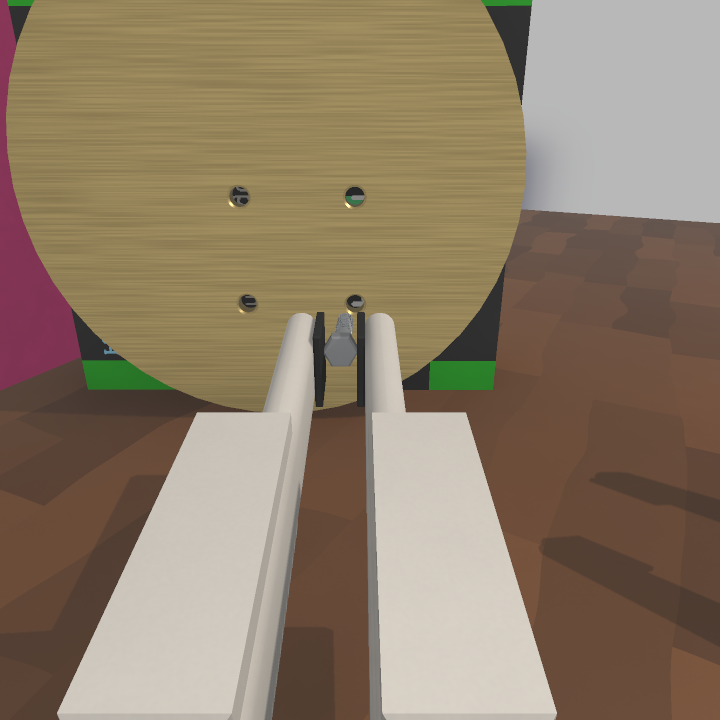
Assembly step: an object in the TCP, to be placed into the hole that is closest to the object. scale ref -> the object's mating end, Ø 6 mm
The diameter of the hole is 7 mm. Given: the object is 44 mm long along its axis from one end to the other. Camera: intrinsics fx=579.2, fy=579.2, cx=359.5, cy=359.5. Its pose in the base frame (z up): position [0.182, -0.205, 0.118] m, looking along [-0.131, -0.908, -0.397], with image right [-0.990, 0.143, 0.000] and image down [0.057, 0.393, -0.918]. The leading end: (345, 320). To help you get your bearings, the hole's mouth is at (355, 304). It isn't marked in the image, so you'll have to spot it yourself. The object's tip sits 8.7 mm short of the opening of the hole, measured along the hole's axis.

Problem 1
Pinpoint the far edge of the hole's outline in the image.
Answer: (354, 313)

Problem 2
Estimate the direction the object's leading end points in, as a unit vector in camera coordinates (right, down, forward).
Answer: [0.01, -0.28, 0.96]

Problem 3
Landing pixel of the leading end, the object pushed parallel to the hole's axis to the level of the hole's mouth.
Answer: (346, 312)

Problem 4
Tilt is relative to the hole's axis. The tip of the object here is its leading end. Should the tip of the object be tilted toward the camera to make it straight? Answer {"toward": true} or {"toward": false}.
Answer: {"toward": true}

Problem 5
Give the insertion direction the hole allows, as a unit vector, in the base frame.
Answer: [-0.15, -0.99, 0.00]

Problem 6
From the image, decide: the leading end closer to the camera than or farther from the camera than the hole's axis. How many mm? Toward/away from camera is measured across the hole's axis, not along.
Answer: 4 mm farther

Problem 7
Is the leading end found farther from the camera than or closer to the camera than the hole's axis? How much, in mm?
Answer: 4 mm farther

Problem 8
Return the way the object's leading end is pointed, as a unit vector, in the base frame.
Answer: [-0.15, -0.98, -0.13]

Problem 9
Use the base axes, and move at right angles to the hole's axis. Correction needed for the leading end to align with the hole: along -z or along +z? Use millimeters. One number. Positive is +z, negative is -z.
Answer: 3

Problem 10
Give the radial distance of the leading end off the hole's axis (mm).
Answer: 5
